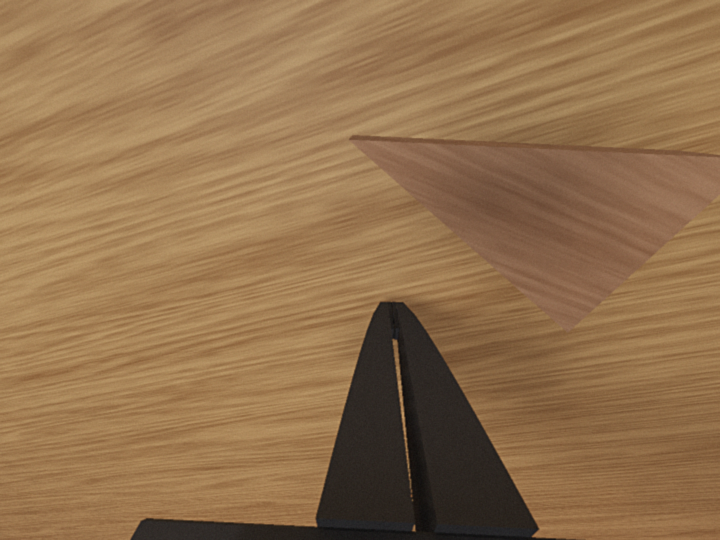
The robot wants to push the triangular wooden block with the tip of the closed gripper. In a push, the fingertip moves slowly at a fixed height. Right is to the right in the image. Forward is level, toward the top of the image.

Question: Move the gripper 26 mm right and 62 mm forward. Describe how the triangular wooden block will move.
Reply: It slides, and turns clockwise by about 40° (seen from above).

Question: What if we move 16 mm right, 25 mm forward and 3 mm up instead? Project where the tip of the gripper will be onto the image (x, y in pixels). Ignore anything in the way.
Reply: (438, 257)

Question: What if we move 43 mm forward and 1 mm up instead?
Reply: (399, 207)
